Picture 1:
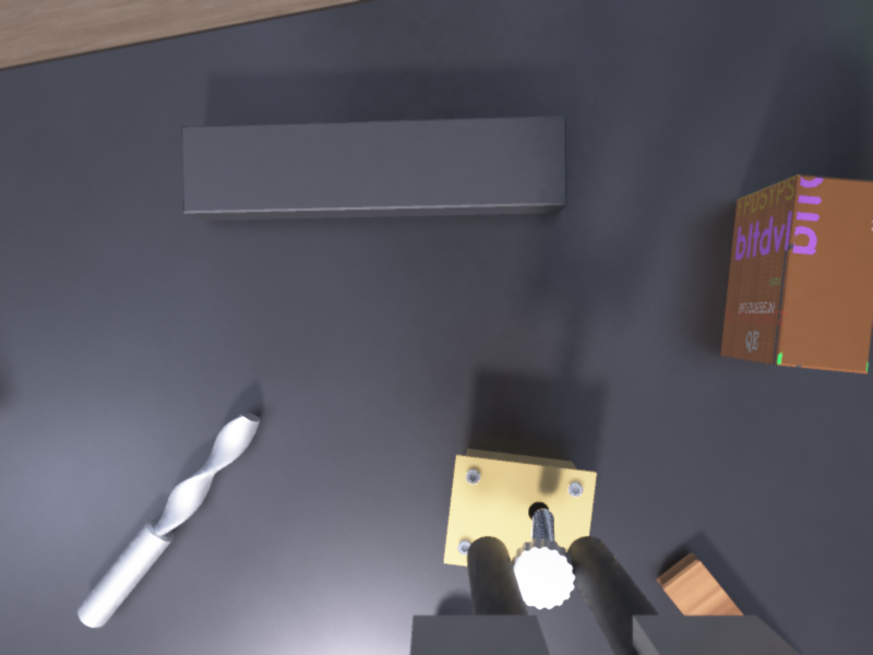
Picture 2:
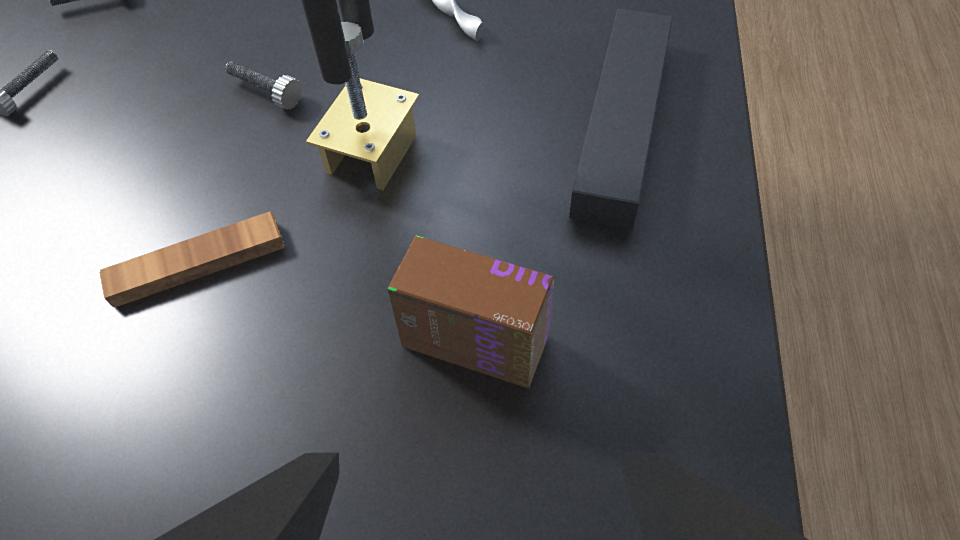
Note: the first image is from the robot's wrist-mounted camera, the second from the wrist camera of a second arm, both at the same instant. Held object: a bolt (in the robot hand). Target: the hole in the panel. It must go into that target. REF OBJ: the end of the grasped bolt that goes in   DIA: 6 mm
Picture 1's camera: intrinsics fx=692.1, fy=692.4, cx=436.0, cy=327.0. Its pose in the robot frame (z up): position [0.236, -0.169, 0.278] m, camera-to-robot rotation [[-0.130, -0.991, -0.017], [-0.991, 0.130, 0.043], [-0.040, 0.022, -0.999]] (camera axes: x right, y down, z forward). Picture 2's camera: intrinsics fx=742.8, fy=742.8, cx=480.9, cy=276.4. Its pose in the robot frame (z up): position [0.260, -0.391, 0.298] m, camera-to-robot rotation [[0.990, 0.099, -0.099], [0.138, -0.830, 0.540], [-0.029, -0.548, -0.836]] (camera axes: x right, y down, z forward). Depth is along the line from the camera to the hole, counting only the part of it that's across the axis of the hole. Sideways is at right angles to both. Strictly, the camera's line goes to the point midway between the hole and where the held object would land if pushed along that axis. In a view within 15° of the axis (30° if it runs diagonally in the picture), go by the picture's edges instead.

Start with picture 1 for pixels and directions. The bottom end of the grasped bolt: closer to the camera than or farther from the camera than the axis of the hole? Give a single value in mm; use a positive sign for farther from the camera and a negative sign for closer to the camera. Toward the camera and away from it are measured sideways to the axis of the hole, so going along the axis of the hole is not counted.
-0.1
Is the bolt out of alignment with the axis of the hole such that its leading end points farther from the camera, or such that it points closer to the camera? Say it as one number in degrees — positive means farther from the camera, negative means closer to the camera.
-1
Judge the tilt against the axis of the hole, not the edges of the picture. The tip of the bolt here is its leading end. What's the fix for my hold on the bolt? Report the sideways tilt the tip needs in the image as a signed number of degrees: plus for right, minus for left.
-8°
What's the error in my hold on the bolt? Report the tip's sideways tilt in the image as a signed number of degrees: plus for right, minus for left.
8°
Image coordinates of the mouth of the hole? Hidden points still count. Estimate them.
(538, 512)
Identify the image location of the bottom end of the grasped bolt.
(543, 518)
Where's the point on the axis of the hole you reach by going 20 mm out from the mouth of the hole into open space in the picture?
(547, 534)
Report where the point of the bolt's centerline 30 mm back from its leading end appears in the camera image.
(542, 564)
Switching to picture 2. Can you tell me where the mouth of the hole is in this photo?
(362, 127)
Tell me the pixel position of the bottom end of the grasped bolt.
(360, 115)
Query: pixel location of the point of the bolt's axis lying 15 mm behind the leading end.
(353, 83)
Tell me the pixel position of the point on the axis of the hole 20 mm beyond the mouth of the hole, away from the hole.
(354, 90)
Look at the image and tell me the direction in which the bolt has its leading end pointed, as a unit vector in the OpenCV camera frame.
[0.06, 0.65, 0.75]
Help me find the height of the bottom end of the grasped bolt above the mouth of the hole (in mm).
7.1 mm
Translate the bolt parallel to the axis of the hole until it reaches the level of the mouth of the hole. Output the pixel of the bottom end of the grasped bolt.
(363, 128)
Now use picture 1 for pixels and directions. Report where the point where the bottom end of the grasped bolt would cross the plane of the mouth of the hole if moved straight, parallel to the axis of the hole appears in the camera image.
(540, 511)
